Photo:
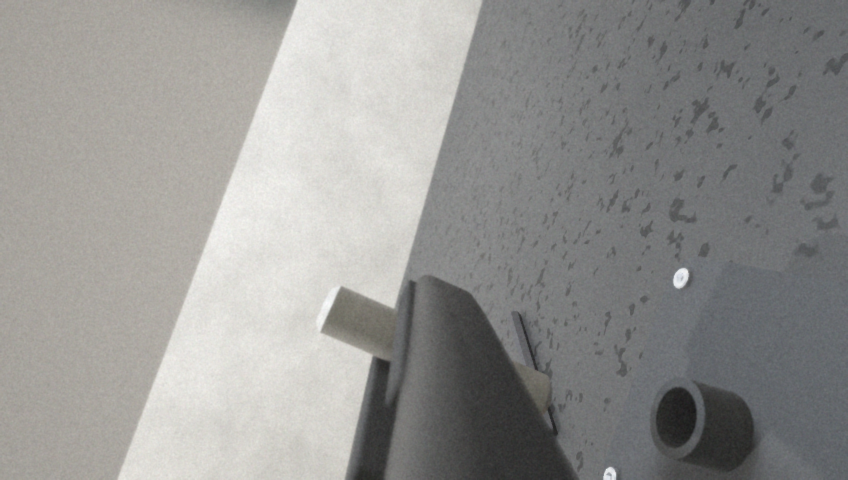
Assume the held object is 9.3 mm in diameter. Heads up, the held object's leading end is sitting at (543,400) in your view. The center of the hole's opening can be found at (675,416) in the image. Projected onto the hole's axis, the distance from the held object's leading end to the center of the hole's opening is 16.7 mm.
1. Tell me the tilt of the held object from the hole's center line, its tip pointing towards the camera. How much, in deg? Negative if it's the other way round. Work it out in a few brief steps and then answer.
If it were straight, the held object would be seen about 65° from end-on
It's seen about 68° from end-on
Its back end leans 68 - 65 = 3° further from the camera, so its tip points nearer to the camera
Answer: 3
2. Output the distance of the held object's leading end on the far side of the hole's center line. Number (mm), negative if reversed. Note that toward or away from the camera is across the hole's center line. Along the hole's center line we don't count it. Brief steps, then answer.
Tip at (543,400), hole at (675,416)
Gap along the axis ≈ 16.7 mm
Pushed straight in, it lands at (620,422)
Its miss has a component of 52.7 px further from the camera
Scale that way ≈ 3.45 px/mm
Offset = 52.7 / 3.45 = 15.3 mm
Answer: 15.3
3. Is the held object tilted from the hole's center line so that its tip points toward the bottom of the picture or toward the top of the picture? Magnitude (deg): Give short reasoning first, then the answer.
Tip at (543,400)
30 mm back along its center line: (400,338)
If it were straight, that would be at (394,358)
The difference has a component of 20.2 px toward the top of the picture
At about 5.55 px/mm, that's 20.2 / 5.55 = 3.6 mm
Its back end leans asin(3.6 / 30) = 7° that way, so its tip points toward the bottom of the picture
Answer: Down, 7°
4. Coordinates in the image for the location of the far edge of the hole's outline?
(656,412)
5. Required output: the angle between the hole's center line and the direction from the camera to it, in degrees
53°
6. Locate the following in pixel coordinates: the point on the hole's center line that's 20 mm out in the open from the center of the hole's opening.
(570,386)
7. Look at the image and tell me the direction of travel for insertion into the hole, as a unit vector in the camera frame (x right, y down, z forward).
[0.94, 0.30, 0.16]
